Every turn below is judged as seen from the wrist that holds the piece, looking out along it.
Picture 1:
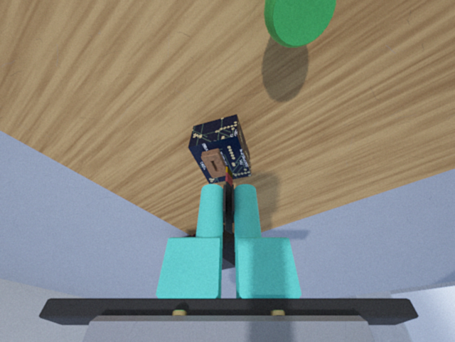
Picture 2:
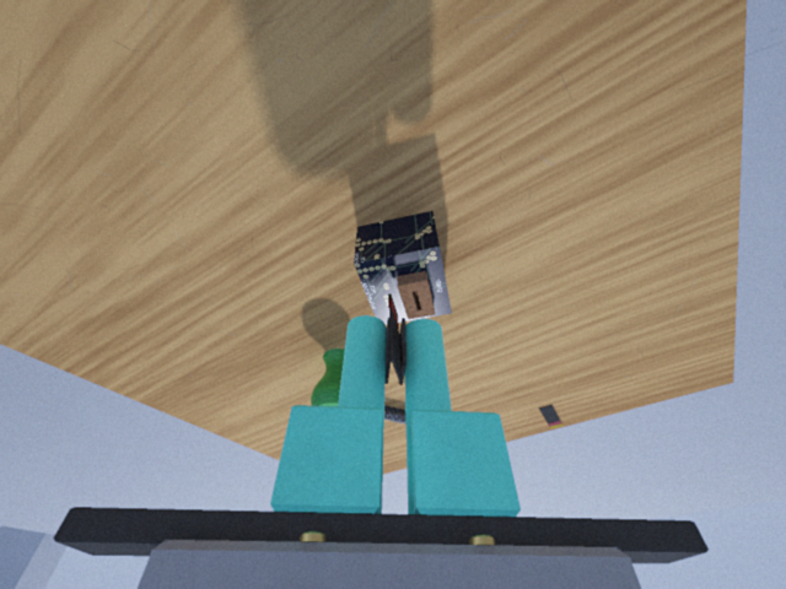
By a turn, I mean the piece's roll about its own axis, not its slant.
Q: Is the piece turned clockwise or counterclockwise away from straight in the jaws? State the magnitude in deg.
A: counterclockwise, 20.6 degrees
